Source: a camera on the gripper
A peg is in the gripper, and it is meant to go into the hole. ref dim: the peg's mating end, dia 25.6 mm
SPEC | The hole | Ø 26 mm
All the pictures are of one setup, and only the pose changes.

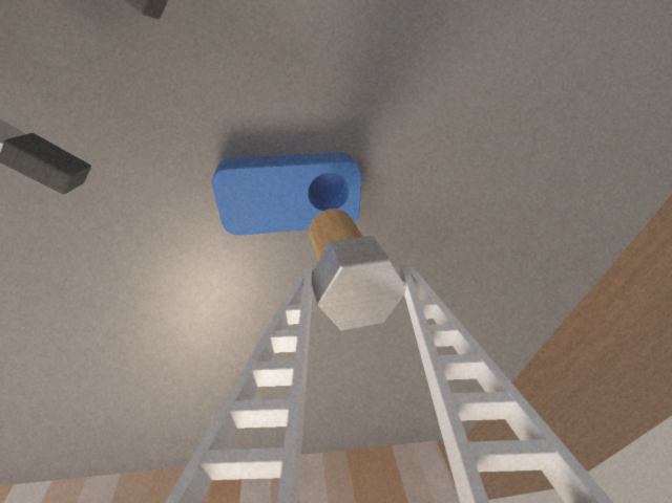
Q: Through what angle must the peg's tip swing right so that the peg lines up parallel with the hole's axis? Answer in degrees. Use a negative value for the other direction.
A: 4

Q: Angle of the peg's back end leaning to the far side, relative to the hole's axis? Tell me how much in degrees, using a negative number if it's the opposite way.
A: -2

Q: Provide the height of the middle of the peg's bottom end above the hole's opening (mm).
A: 28.9

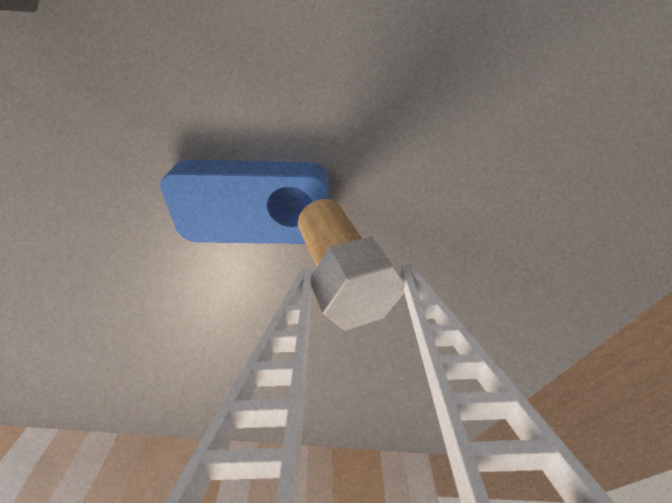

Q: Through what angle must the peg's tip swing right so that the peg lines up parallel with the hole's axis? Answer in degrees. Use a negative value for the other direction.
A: 20

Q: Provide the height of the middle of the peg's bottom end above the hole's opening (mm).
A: 6.6

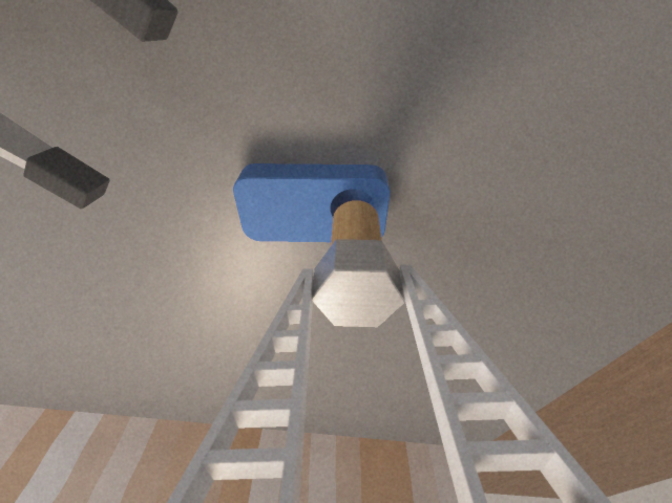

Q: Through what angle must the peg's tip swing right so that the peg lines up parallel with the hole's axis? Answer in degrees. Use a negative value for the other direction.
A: -1

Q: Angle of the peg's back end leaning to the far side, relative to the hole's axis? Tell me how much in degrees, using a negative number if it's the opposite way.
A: -2

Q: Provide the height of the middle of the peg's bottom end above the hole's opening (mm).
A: 10.7

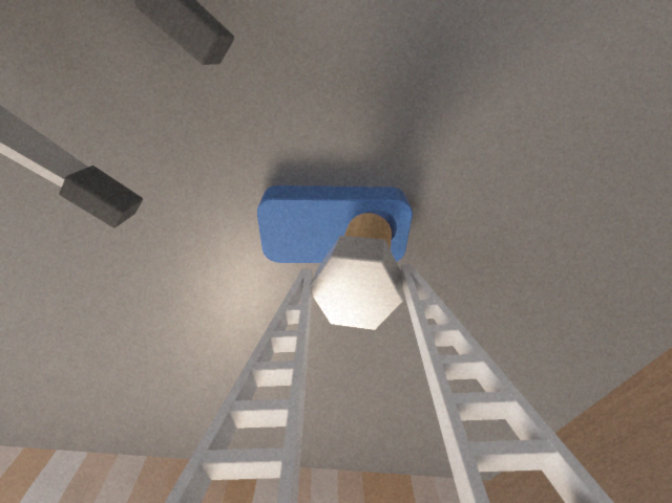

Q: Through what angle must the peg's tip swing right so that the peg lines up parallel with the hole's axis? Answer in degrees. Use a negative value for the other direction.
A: -9

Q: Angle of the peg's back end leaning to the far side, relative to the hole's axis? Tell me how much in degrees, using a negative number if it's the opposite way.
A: -11

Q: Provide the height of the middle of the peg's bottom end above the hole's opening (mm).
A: 6.1

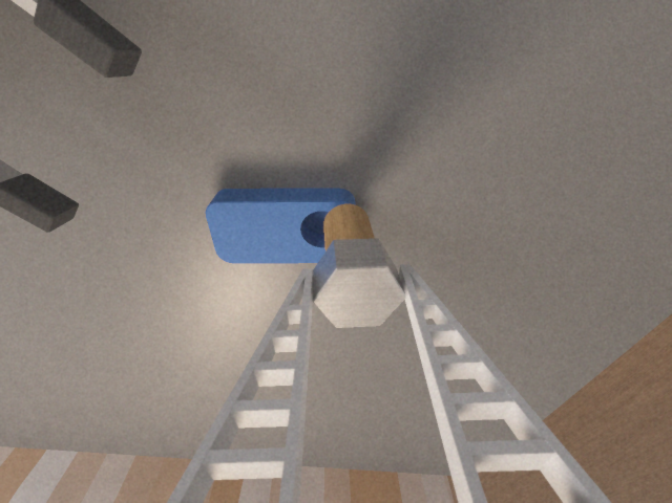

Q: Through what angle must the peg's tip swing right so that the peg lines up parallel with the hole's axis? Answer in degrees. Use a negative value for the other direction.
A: 3

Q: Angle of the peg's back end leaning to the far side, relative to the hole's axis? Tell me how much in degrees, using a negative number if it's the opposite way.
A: 0

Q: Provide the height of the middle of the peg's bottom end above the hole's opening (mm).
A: 9.1
